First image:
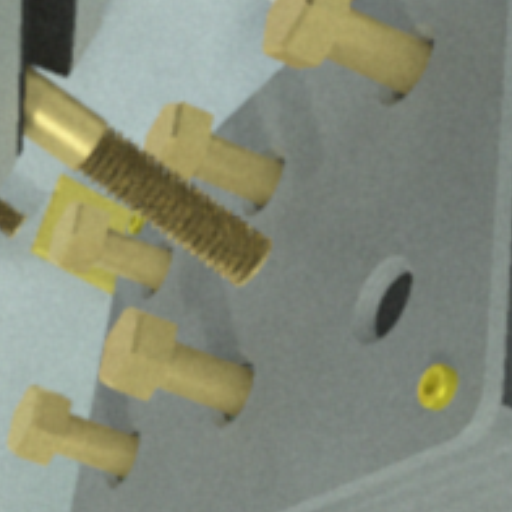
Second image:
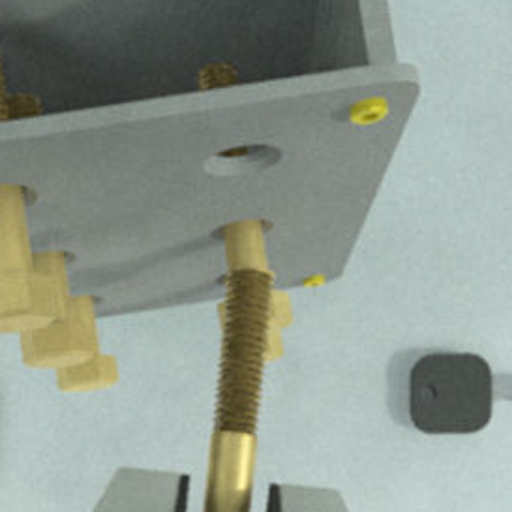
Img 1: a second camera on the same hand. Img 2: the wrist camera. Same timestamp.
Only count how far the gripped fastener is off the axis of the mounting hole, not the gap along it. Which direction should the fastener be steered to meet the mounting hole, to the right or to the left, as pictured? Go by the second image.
It should be steered to the right.
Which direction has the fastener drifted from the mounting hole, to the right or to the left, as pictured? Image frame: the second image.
It has drifted to the left.
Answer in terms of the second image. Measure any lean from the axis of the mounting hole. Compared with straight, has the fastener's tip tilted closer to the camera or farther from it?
Farther from the camera.
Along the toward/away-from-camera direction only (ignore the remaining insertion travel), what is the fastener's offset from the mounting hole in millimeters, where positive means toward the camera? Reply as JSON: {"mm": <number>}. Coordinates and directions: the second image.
{"mm": -3.8}
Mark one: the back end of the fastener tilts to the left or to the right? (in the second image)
left
